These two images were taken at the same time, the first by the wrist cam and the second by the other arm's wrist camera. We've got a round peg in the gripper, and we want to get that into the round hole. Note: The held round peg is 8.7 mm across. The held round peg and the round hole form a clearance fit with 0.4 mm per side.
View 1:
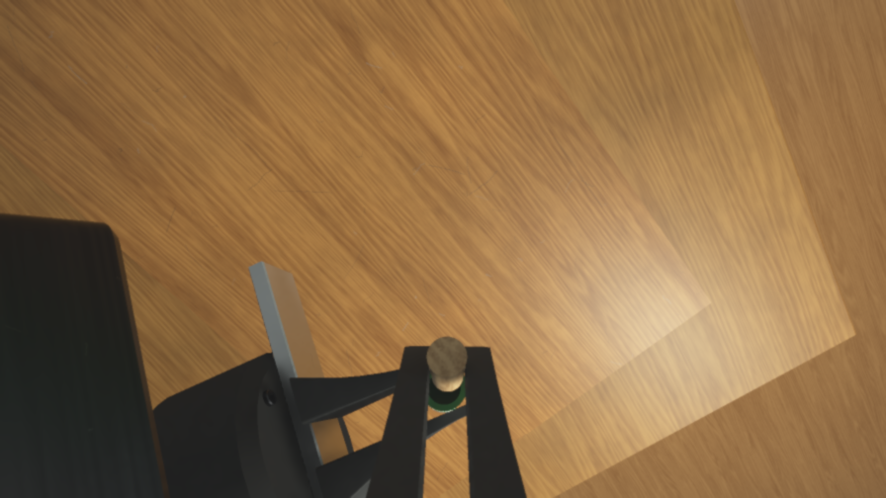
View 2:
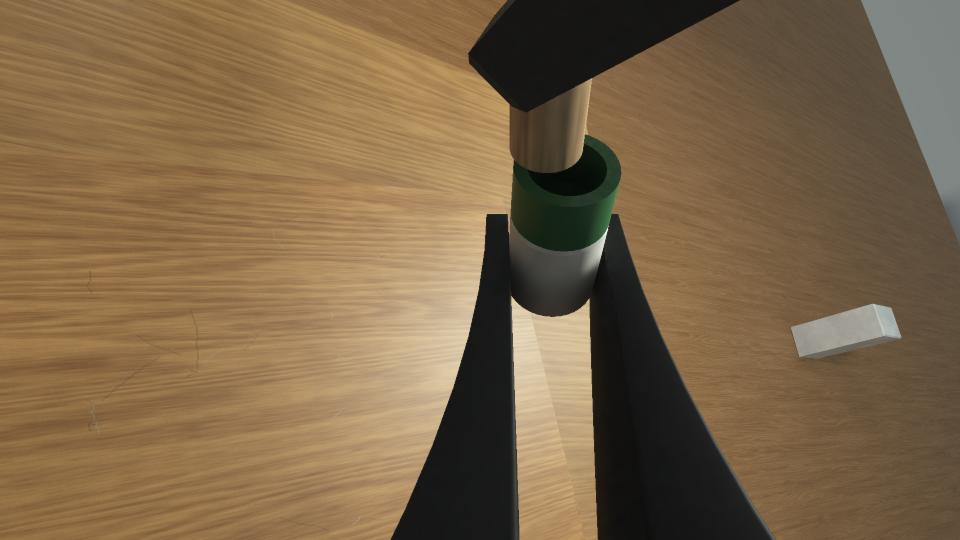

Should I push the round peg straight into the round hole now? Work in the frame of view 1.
No. Move the round peg 0.9 mm left and 3.1 mm down in the image. Then push it straight in.
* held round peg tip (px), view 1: [447, 375]
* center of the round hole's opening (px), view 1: [444, 387]
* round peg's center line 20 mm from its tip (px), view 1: [447, 365]
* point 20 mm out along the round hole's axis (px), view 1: [444, 381]
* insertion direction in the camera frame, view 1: [-0.01, 0.33, 0.94]
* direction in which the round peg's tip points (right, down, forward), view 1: [0.01, 0.36, 0.93]
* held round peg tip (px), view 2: [546, 146]
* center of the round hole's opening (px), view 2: [567, 167]
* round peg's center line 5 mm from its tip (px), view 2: [548, 113]
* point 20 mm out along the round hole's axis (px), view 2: [590, 11]
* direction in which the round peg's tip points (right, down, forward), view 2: [0.04, 0.59, 0.81]
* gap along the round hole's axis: 1.4 mm
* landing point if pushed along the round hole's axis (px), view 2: [545, 155]
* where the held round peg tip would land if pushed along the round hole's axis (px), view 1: [447, 375]
